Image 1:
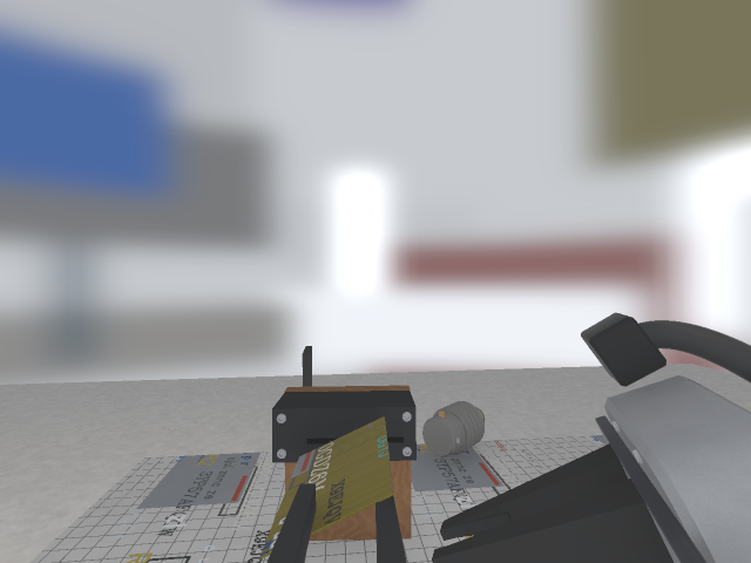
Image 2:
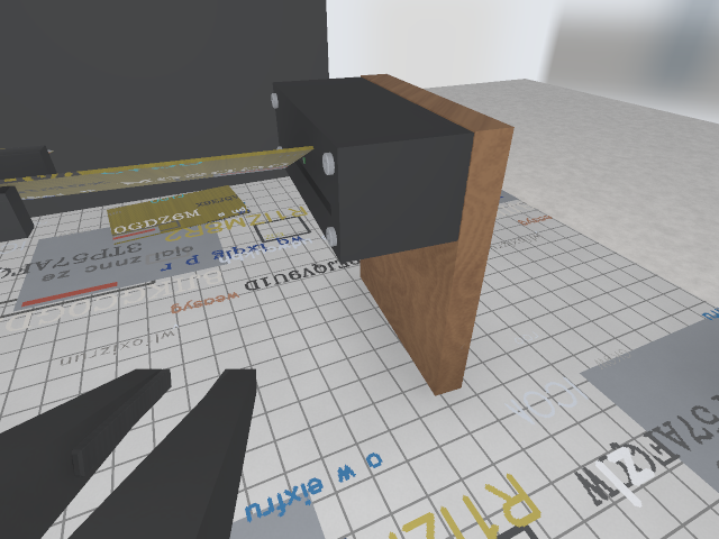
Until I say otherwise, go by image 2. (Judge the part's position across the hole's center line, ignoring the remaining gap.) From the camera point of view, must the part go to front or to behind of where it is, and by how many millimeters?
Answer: To front, 6.2 mm
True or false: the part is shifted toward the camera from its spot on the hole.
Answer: False
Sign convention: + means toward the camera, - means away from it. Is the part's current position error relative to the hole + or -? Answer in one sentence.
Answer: The error is -.
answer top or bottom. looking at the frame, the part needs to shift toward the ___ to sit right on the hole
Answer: bottom
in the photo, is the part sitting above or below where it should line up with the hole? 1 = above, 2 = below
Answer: 1
